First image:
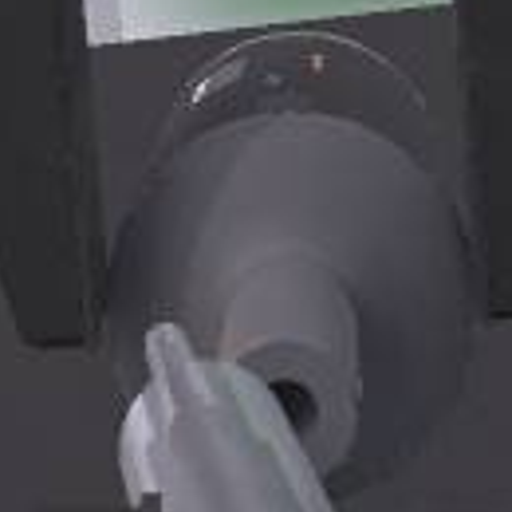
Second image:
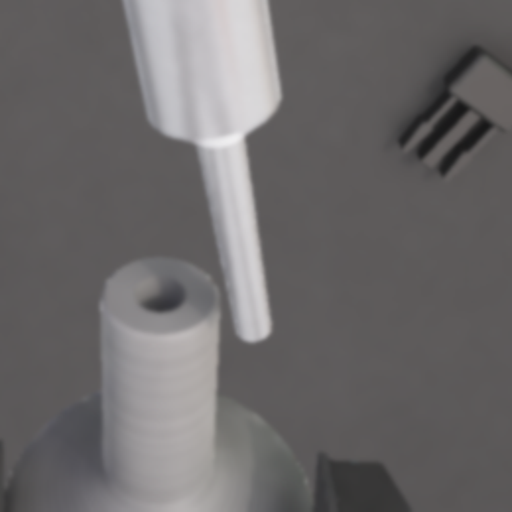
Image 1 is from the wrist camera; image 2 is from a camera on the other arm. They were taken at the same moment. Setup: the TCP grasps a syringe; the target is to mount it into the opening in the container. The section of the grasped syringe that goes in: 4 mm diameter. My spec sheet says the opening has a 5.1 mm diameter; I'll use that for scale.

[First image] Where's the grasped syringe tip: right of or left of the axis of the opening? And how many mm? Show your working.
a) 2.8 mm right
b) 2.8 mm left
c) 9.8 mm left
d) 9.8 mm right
Leading end at (165, 344), opening at (285, 413)
Gap along the axis ≈ 1.8 mm
Pushed straight in, it lands at (167, 337)
Its miss has a component of 128.5 px left
Scale that way ≈ 13.08 px/mm
Offset = 128.5 / 13.08 = 9.8 mm
So: c

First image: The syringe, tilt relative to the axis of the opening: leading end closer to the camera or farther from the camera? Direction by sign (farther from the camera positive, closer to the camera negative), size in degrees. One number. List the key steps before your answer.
Leading end at (165, 344)
30 mm back along its center line: (216, 479)
If it were straight, that would be at (127, 484)
The difference has a component of 18.0 px closer to the camera
At about 16.84 px/mm, that's 18.0 / 16.84 = 1.1 mm
Its tail end leans asin(1.1 / 30) = 2° that way, so its leading end points farther from the camera
So: 2

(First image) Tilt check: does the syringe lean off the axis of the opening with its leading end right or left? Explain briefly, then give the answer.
Leading end at (165, 344)
30 mm back along its center line: (216, 479)
If it were straight, that would be at (127, 484)
The difference has a component of 86.6 px right
At about 16.28 px/mm, that's 86.6 / 16.28 = 5.3 mm
Its tail end leans asin(5.3 / 30) = 10° that way, so its leading end points left
So: left

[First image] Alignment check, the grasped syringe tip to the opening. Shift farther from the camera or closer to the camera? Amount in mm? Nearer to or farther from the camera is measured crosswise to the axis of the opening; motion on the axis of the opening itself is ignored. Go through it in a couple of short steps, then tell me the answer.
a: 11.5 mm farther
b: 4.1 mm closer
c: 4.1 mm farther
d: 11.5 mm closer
The first image: leading end at (165, 344), opening at (285, 413)
The second image: leading end at (253, 328), opening at (160, 294)
Let g be the gap along the axis, d the offset away from the first image's camera, and s the offset to the right in the first image
s ≈ -9.8 mm
In the first image it looks -4.2 mm out along the axis: 0.3 g + 0.95 d + 0.09 s = -4.2
In the second image it looks -2.9 mm out along the axis: 0.75 g + 0.64 d + 0.17 s = -2.9
Solving: g = 1.8 mm, d = -4.1 mm
So: c
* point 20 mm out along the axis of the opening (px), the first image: (279, 509)
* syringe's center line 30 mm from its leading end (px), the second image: (202, 38)
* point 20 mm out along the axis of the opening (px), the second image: (162, 118)
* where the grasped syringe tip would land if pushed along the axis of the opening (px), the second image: (252, 343)

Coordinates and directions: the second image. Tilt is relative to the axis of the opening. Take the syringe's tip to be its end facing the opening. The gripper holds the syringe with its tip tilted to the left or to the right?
The tip is tilted to the right.

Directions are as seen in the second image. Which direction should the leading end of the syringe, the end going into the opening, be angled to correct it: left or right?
left
